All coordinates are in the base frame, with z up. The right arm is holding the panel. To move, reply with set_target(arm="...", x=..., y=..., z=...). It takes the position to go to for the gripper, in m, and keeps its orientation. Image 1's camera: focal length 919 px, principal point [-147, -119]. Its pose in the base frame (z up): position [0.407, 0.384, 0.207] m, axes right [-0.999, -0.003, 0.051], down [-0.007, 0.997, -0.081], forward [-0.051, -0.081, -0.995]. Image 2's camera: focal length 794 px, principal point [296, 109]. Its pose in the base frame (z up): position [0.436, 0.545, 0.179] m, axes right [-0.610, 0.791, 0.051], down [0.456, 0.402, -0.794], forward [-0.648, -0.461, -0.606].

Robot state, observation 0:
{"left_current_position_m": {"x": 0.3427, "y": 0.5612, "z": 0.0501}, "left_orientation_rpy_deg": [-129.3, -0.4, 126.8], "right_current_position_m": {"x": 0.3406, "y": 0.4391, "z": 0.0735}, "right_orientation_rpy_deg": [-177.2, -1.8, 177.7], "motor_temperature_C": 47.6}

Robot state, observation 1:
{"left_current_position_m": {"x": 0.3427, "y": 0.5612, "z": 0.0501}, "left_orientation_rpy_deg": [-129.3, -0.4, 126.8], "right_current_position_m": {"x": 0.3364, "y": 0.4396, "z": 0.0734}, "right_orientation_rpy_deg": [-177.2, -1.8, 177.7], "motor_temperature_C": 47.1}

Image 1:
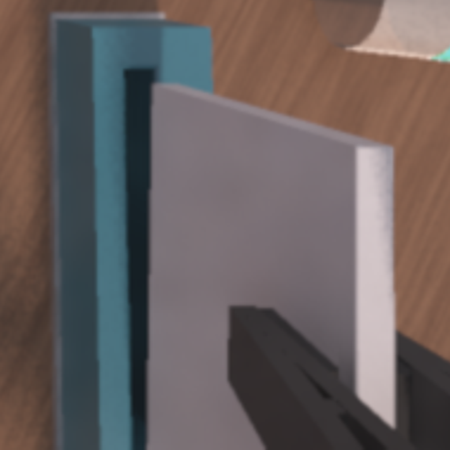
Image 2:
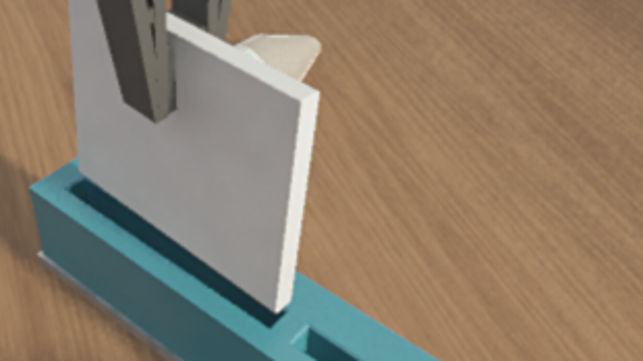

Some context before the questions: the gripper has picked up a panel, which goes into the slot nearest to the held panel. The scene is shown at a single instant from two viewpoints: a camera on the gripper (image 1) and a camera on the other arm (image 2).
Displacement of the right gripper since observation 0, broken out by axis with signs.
{"x": -0.0042, "y": 0.0005, "z": -0.0001}
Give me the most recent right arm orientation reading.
[-177.2, -1.8, 177.7]
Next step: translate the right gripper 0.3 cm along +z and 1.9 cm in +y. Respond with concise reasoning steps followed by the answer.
Now at {"x": 0.3364, "y": 0.4396, "z": 0.0734}
Move by {"x": 0.0000, "y": 0.0190, "z": 0.0030}
x: 0.3364 + 0.0000 = 0.3364
y: 0.4396 + 0.0190 = 0.4586
z: 0.0734 + 0.0030 = 0.0764
Final answer: set_target(arm="right", x=0.3364, y=0.4586, z=0.0764)
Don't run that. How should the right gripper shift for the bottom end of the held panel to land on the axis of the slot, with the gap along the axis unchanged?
set_target(arm="right", x=0.3379, y=0.4380, z=0.0734)
